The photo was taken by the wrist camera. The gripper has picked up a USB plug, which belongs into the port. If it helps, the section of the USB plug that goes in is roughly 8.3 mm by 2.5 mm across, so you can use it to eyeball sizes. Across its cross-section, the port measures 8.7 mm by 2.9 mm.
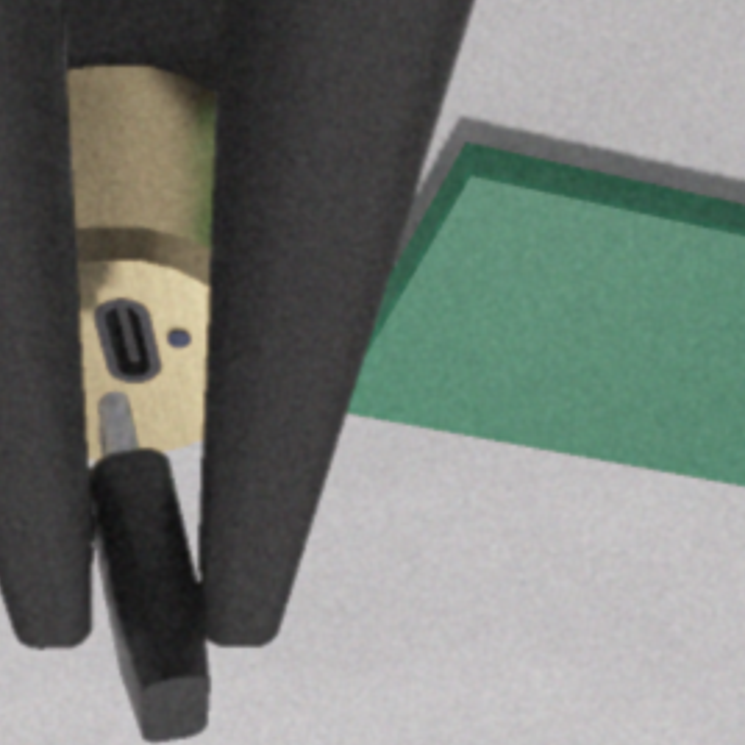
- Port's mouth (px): (128, 342)
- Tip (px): (113, 421)
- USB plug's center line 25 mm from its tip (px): (173, 699)
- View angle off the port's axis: 48.9 deg
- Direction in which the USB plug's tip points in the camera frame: [-0.17, -0.88, 0.44]
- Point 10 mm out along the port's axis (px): (125, 439)
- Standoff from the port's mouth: 8.8 mm
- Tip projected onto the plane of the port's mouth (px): (116, 335)

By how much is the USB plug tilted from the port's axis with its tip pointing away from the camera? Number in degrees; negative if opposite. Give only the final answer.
-1.9

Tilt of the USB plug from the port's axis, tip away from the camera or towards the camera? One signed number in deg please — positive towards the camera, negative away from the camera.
1.9

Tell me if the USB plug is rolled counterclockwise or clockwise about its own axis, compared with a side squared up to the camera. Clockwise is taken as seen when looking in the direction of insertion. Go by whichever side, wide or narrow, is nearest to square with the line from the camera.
Clockwise

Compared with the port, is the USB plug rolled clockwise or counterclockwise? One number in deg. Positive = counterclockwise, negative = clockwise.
-9.0

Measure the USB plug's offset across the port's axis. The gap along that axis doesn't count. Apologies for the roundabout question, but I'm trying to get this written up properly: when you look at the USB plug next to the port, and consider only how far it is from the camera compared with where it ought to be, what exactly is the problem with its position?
It's too close to the camera

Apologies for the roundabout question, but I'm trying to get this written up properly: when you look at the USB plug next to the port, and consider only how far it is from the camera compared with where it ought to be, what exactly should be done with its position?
Move it farther from the camera
